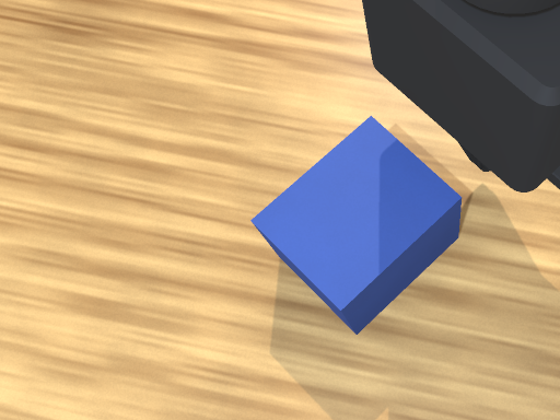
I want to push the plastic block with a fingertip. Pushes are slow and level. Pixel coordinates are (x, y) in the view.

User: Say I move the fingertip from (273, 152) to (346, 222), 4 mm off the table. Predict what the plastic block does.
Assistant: It slides along with almost no turn.
